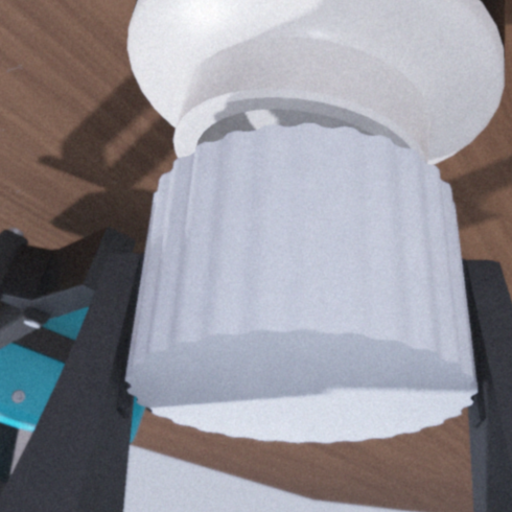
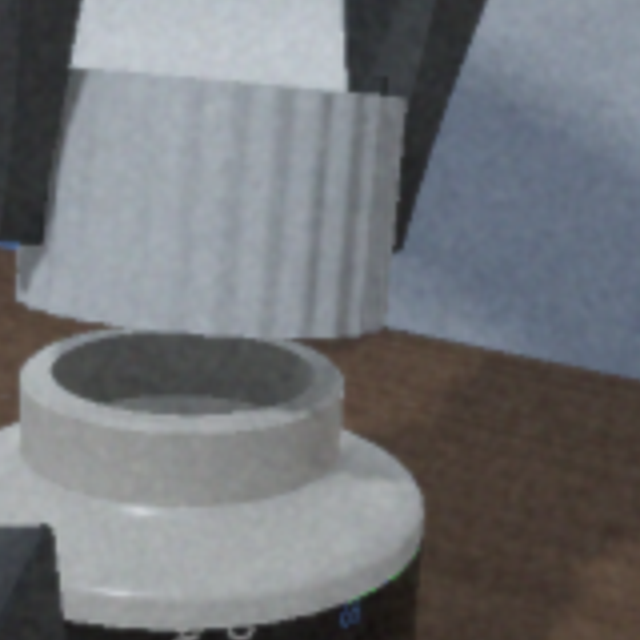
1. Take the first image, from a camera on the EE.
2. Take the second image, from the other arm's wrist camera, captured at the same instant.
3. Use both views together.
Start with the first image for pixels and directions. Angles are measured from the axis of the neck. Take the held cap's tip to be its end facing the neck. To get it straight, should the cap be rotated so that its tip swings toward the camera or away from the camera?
Toward the camera
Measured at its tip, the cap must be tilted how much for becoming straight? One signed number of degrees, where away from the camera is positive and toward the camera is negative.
-7°
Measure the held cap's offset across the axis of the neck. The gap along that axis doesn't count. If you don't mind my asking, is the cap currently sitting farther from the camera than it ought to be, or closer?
farther
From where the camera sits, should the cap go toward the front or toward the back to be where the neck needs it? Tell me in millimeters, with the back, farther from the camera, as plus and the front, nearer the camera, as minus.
-0.8 mm
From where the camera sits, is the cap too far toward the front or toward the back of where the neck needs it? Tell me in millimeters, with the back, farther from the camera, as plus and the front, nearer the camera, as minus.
+0.8 mm
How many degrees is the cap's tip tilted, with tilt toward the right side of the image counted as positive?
-6°
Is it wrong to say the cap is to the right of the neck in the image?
No
